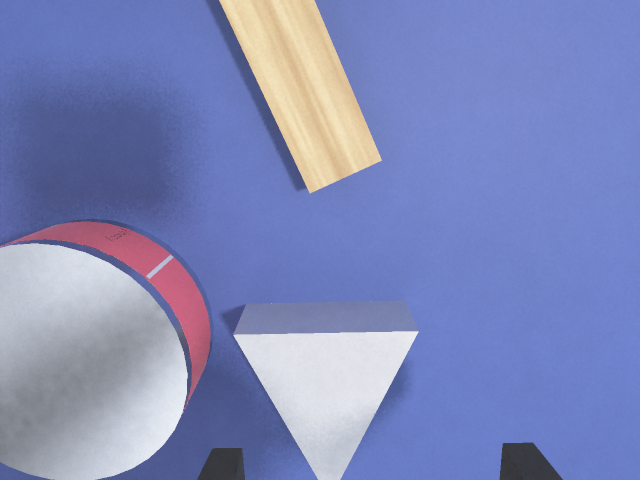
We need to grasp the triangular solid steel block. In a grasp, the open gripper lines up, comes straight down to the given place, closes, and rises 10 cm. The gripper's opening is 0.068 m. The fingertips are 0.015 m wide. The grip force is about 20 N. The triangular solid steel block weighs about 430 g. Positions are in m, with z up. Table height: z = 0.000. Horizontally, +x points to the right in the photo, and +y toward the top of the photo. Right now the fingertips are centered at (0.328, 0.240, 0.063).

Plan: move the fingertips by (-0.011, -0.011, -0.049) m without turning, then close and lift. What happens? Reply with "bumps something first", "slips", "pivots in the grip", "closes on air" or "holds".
holds

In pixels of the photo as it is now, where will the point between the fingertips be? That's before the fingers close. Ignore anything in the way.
(329, 396)
